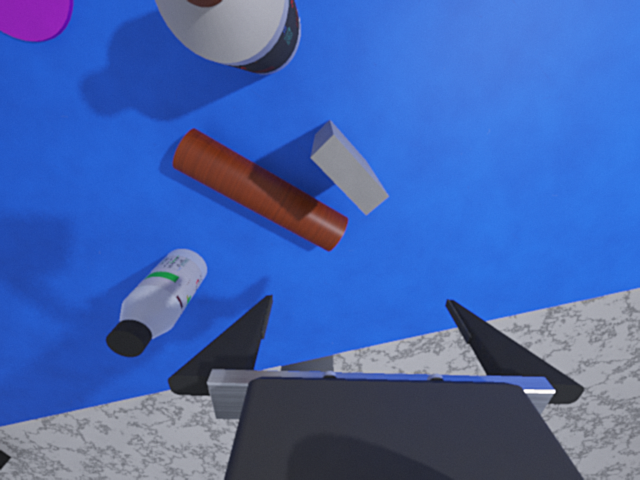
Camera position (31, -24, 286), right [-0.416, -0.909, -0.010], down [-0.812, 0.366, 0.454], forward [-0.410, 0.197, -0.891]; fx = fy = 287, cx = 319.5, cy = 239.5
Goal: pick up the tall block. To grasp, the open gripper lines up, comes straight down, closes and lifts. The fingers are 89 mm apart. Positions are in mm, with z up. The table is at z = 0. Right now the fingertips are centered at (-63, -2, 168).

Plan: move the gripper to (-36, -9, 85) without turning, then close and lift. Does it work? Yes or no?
No
